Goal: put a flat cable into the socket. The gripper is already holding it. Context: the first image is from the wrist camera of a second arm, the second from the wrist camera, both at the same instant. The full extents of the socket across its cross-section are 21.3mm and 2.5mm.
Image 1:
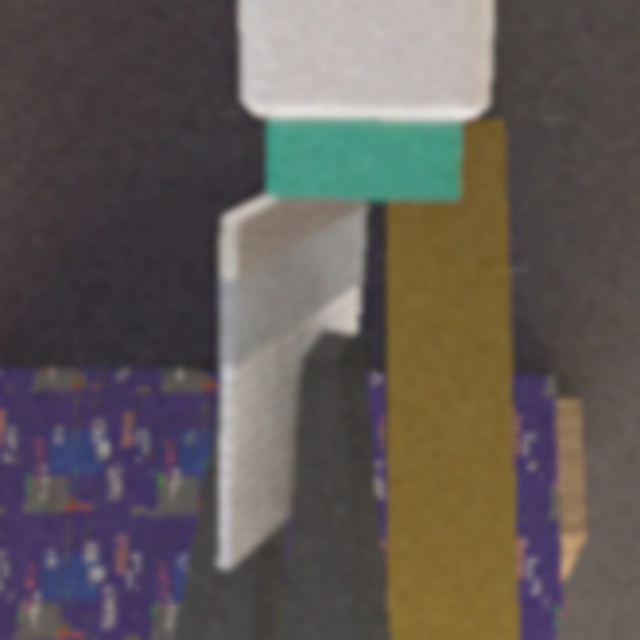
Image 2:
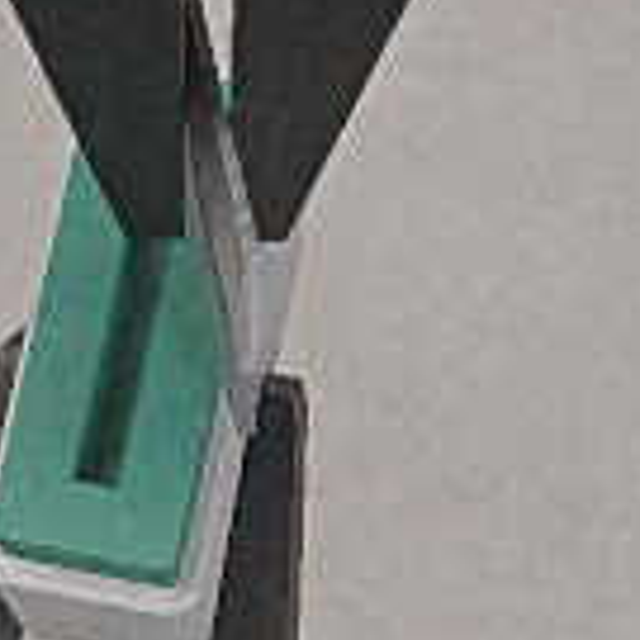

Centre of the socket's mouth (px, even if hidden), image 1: (364, 146)
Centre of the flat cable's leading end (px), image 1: (300, 183)
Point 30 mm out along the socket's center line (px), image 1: (357, 553)
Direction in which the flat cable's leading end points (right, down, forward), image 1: [0.04, -0.91, -0.41]
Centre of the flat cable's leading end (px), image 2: (209, 274)
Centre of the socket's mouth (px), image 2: (133, 310)
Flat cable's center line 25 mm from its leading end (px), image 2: (207, 57)
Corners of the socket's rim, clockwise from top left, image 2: (151, 138), (191, 145), (114, 485), (74, 477)
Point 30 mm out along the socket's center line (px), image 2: (81, 81)
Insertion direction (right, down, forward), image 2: [0.06, 0.11, 0.99]
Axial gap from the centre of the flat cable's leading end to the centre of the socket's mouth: 3 mm
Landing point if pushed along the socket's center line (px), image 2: (211, 293)
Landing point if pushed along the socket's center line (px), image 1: (300, 139)
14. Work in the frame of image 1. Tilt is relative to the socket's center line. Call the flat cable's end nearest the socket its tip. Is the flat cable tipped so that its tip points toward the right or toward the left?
Its tip points toward the right.
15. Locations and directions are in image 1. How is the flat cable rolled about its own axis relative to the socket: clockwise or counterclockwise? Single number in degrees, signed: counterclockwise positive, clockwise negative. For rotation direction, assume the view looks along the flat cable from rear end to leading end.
25
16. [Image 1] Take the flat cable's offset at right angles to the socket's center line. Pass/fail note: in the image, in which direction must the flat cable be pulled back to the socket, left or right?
Right
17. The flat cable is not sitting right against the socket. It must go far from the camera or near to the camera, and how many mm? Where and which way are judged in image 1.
Near to the camera, by 2 mm.
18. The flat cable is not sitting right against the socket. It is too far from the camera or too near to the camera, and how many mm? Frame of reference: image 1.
Too far from the camera, by 2 mm.
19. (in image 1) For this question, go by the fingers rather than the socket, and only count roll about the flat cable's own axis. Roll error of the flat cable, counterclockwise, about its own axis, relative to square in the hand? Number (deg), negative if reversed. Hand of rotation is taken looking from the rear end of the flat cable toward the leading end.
13
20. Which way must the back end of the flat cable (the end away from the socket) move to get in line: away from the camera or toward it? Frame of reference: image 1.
Toward it
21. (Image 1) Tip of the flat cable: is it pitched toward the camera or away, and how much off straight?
Toward, 3°
